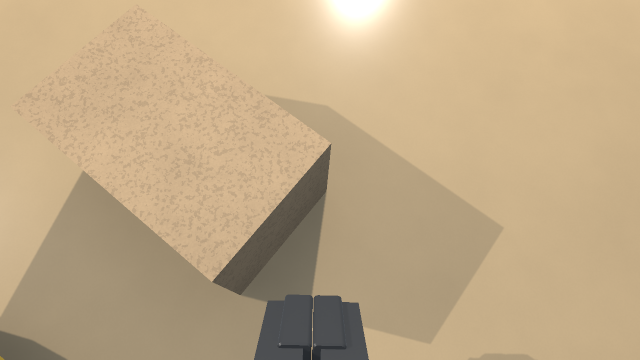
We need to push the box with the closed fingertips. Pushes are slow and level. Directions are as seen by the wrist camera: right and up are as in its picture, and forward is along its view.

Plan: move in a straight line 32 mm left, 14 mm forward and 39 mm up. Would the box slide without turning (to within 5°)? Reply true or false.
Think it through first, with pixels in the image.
The push goes from (312, 325) to (229, 209).
In the image, it goes mostly up.
The center of mass is at (190, 154). Projected to the push's height, it's at (175, 133).
The push's line passes through the center of mass.
Pushing up, through the center of mass, slides it with almost no turn.
Answer: true

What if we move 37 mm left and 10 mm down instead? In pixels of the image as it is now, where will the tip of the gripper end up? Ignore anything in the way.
(205, 354)

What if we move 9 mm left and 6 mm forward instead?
(286, 319)

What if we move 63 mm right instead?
(496, 325)

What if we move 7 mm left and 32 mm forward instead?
(297, 298)
